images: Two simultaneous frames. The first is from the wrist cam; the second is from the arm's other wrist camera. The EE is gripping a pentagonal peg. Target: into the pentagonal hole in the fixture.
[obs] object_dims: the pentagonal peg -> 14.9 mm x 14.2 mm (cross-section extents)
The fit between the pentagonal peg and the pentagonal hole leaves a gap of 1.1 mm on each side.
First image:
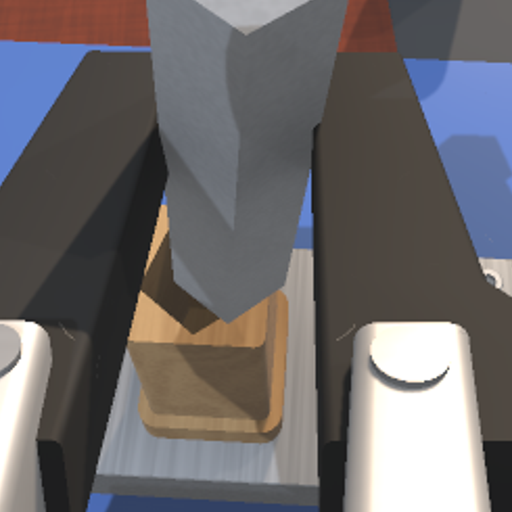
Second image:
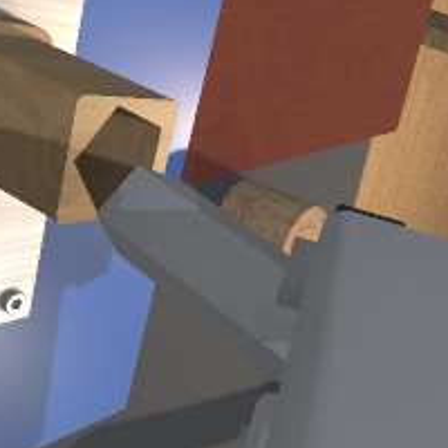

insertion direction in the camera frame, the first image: [-0.01, 0.64, 0.77]
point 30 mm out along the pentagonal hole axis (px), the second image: (272, 235)
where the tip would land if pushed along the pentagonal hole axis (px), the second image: (104, 189)
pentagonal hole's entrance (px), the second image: (121, 159)
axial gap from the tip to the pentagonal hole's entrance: 7.7 mm
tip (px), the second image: (140, 208)
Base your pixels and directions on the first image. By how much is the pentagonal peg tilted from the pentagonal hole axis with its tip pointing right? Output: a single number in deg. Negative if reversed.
-3.1
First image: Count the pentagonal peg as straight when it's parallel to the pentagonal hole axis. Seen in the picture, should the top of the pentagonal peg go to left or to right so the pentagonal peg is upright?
left
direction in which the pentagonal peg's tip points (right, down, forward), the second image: [-0.77, -0.51, 0.39]
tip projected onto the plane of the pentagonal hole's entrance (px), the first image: (233, 289)
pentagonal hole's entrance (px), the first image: (201, 272)
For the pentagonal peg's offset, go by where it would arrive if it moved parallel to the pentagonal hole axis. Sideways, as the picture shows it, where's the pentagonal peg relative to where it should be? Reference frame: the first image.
Too far right
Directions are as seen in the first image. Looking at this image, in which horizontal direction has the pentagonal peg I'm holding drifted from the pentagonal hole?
To the right.
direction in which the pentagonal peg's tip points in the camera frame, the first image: [-0.08, 0.55, 0.83]
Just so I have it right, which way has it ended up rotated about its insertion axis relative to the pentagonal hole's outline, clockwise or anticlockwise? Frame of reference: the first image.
Anticlockwise
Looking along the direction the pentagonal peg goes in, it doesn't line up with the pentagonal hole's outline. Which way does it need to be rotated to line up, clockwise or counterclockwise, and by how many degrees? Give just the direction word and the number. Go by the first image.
clockwise 2.8
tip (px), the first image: (230, 265)
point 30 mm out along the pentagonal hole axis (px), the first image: (181, 165)
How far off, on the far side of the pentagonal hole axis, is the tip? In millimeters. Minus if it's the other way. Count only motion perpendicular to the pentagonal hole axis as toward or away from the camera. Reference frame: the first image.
-3.4
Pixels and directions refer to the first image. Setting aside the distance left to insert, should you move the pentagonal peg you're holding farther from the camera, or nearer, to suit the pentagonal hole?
Farther
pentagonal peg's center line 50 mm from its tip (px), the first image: (241, 86)
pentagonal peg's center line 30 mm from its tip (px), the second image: (278, 311)
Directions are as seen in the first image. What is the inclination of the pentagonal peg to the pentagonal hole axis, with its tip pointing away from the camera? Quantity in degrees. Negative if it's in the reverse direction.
6.9
